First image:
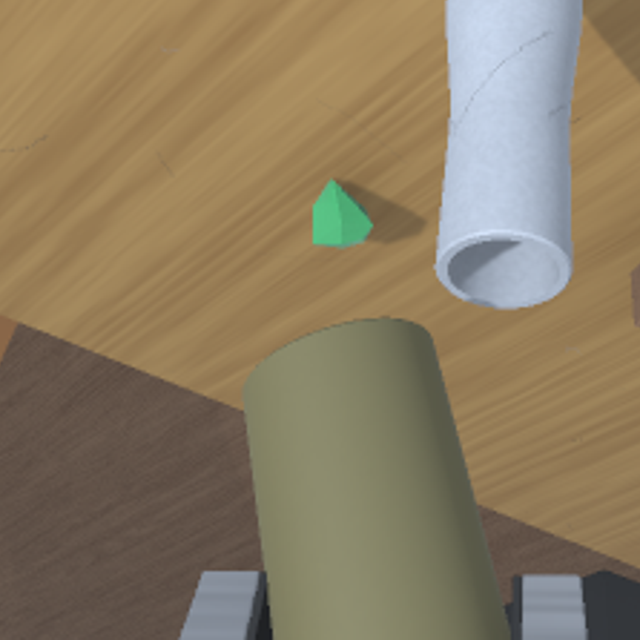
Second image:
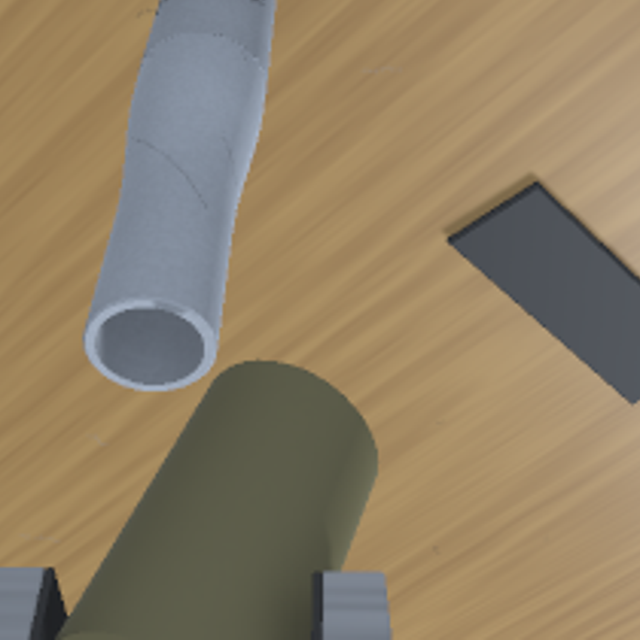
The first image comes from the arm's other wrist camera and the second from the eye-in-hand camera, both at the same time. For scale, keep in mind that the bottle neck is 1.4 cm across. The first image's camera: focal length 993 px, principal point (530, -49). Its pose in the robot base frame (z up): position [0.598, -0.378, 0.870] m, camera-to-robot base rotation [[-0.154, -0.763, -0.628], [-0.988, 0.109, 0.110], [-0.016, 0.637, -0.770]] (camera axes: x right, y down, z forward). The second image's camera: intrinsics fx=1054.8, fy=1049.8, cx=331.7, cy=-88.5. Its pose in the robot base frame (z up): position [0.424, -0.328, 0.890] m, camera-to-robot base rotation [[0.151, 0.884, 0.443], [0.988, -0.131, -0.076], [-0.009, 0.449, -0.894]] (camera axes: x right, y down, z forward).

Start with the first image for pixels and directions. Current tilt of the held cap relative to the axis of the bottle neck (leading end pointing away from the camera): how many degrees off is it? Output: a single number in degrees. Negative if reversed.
-4
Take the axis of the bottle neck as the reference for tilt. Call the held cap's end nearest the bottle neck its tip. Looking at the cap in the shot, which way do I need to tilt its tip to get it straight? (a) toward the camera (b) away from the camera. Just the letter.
b
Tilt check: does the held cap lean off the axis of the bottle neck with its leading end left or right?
Left
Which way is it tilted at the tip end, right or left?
left
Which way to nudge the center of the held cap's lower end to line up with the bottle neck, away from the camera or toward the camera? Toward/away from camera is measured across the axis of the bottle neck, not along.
Toward
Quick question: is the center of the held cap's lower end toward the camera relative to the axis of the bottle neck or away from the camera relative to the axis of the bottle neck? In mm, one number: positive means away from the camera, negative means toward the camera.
1.9
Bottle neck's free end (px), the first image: (503, 272)
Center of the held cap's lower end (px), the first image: (339, 366)
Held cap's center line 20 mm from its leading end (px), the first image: (386, 602)
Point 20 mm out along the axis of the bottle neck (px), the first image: (495, 478)
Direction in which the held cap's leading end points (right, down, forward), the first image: [-0.31, -0.68, 0.66]
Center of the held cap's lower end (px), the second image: (290, 435)
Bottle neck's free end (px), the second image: (149, 347)
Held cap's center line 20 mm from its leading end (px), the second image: (195, 629)
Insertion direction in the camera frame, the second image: [0.01, -0.45, 0.89]
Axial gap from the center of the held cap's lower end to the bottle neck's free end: 10.1 mm
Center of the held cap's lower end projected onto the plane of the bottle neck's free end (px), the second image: (294, 348)
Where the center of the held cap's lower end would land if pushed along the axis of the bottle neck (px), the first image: (356, 270)
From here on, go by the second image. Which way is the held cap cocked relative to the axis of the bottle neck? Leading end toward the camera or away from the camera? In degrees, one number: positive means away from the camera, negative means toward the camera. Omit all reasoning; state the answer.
4
